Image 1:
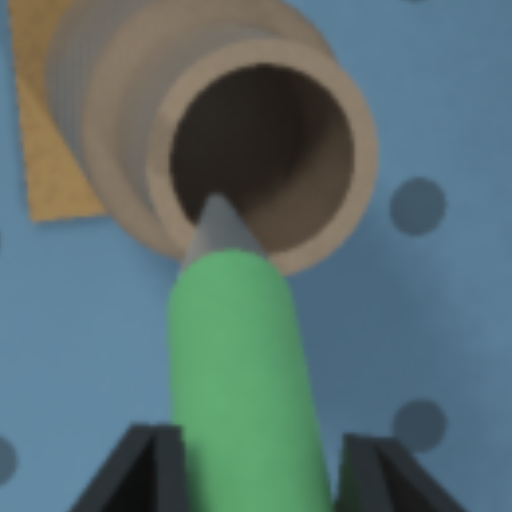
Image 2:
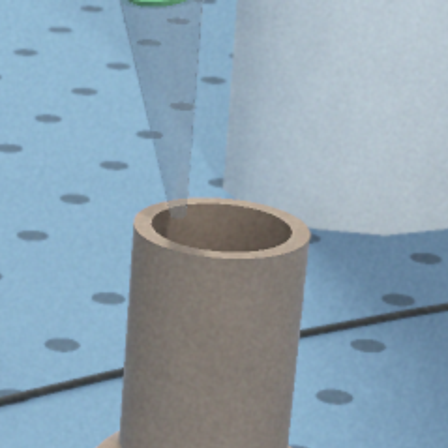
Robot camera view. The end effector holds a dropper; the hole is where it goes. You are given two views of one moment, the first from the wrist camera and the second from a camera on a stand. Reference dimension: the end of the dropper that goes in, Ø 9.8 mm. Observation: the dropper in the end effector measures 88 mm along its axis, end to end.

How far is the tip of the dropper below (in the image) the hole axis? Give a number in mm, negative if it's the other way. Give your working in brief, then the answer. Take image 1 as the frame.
Tip at (216, 204), hole at (262, 161)
Gap along the axis ≈ 1.8 mm
Pushed straight in, it lands at (214, 201)
Its miss has a component of 40.3 px toward the bottom of the picture
Scale that way ≈ 11.05 px/mm
Offset = 40.3 / 11.05 = 3.6 mm
Answer: 3.6
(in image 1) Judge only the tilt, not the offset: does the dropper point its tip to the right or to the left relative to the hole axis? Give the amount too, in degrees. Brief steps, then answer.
Tip at (216, 204)
50 mm back along its center line: (242, 410)
If it were straight, that would be at (309, 296)
The difference has a component of 61.4 px to the left
At about 14.08 px/mm, that's 61.4 / 14.08 = 4.4 mm
Its rear end leans asin(4.4 / 50) = 5° that way, so its tip points to the right
Answer: Right, 5 degrees
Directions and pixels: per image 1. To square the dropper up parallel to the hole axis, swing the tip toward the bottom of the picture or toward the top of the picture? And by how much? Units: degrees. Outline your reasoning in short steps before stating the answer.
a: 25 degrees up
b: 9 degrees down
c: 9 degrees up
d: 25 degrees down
Tip at (216, 204)
50 mm back along its center line: (242, 410)
If it were straight, that would be at (309, 296)
The difference has a component of 116.0 px toward the bottom of the picture
At about 14.14 px/mm, that's 116.0 / 14.14 = 8.2 mm
Its rear end leans asin(8.2 / 50) = 9° that way, so its tip points toward the top of the picture
Answer: b
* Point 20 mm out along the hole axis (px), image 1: (298, 187)
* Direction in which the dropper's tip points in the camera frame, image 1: [0.02, -0.51, 0.86]
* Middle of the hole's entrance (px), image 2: (221, 227)
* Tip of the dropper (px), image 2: (178, 215)
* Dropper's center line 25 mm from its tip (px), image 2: (163, 20)
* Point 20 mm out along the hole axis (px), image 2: (235, 68)
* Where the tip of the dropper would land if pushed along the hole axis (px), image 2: (177, 229)
